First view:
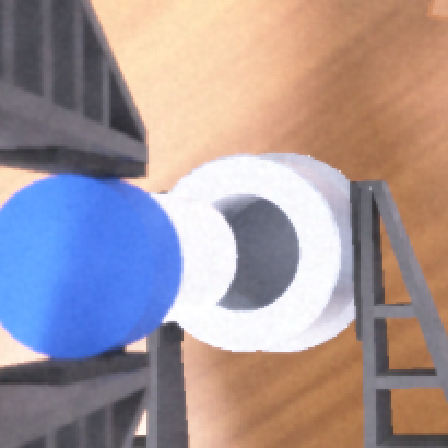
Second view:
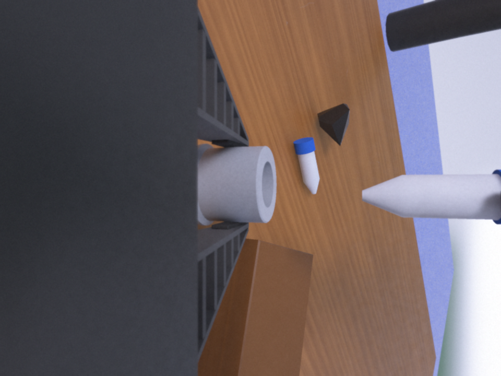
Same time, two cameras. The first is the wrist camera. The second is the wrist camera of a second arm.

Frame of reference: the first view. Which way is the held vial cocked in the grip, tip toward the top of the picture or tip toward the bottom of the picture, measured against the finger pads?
up
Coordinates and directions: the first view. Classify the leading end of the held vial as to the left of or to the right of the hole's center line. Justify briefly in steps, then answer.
Tip at (206, 253), hole at (241, 252)
Gap along the axis ≈ 28.9 mm
Pushed straight in, it lands at (267, 252)
Its miss has a component of 25.7 px to the right
Scale that way ≈ 7.8 px/mm
Offset = 25.7 / 7.8 = 3.3 mm
Answer: right
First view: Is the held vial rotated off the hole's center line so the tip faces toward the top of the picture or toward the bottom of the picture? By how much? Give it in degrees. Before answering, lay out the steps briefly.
Tip at (206, 253)
30 mm back along its center line: (115, 262)
If it were straight, that would be at (114, 254)
The difference has a component of 8.0 px toward the bottom of the picture
At about 11.52 px/mm, that's 8.0 / 11.52 = 0.7 mm
Its tail end leans asin(0.7 / 30) = 1° that way, so its tip points toward the top of the picture
Answer: up, 1 degree
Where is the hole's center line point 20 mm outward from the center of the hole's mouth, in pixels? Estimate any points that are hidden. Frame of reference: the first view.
(198, 253)
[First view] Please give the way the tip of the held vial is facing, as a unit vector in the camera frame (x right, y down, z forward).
[0.31, -0.01, 0.95]
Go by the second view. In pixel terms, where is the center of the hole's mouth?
(268, 184)
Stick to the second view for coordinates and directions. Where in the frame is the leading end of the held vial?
(362, 195)
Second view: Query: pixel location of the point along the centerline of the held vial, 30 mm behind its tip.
(479, 196)
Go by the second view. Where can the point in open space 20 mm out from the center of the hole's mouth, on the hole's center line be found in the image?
(331, 184)
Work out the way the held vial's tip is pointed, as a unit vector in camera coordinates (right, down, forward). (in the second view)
[-0.94, 0.00, 0.33]
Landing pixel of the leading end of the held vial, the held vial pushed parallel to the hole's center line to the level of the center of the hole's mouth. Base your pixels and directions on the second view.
(267, 194)
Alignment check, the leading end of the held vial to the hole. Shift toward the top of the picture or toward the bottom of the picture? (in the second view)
up
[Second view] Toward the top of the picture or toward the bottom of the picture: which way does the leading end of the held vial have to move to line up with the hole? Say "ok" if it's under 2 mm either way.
up
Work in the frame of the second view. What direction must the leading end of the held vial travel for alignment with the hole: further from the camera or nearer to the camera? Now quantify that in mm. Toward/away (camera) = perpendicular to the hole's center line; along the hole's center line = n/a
further, 0.1 mm
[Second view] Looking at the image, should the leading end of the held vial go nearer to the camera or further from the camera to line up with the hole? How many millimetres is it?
further, 0.1 mm
